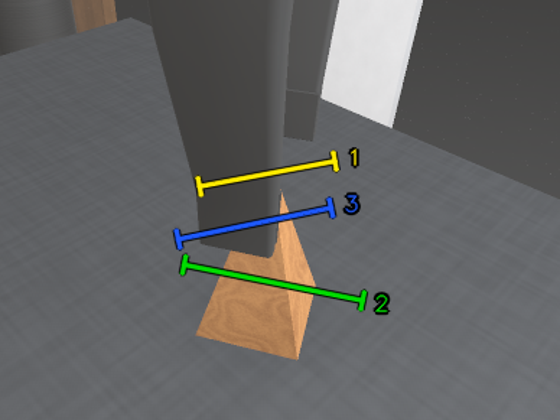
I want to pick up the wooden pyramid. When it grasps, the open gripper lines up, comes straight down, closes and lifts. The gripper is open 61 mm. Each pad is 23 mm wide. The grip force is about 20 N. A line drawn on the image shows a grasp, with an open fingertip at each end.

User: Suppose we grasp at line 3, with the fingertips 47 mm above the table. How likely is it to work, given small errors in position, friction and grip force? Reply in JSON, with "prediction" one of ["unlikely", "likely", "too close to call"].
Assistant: {"prediction": "likely"}
